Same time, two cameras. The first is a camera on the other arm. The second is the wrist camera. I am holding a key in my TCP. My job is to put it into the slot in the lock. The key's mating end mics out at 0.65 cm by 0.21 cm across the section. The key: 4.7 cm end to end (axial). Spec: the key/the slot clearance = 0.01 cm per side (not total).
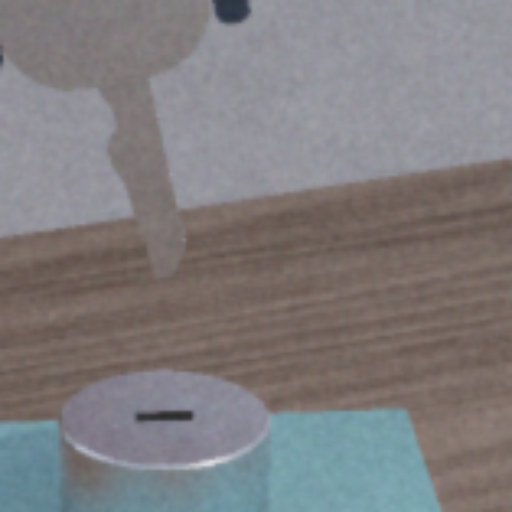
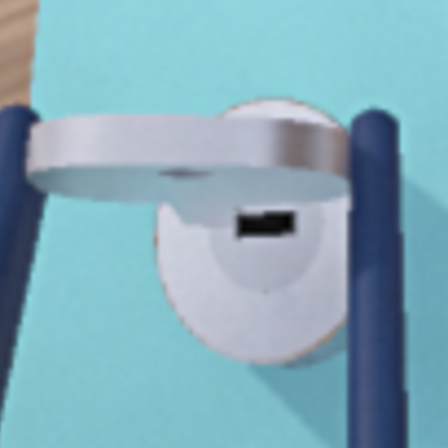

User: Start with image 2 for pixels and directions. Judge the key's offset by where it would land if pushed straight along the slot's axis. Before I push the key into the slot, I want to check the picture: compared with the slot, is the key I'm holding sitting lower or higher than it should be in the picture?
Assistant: lower

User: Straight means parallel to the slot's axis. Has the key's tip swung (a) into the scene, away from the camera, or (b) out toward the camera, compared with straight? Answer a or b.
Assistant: a

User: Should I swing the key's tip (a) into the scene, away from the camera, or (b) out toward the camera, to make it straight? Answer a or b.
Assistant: b
